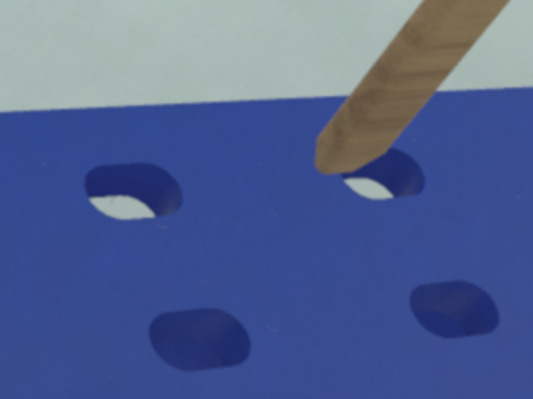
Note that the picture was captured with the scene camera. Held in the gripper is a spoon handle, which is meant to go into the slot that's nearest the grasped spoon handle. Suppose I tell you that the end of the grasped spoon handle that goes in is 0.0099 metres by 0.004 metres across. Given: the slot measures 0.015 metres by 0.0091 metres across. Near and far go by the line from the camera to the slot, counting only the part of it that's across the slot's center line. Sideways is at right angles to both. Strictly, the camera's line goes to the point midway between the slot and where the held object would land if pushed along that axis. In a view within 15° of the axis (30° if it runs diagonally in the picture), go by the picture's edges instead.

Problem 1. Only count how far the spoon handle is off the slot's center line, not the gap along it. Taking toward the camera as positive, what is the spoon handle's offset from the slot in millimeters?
-5.9 mm

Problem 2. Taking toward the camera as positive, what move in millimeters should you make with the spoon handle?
5.9 mm

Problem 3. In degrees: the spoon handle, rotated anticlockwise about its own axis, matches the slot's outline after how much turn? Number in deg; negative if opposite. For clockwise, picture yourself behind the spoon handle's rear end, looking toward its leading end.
-3

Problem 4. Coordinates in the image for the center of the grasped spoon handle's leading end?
(335, 164)

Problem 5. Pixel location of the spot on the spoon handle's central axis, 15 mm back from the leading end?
(400, 83)

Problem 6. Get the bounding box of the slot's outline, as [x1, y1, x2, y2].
[149, 307, 250, 371]

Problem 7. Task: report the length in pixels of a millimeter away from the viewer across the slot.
5.7

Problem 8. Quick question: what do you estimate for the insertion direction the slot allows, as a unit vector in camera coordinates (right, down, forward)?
[-0.33, 0.57, 0.76]

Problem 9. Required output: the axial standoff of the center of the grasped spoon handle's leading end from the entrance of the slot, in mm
31.8 mm

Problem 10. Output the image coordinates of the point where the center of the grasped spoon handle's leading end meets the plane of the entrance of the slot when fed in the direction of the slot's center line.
(218, 311)
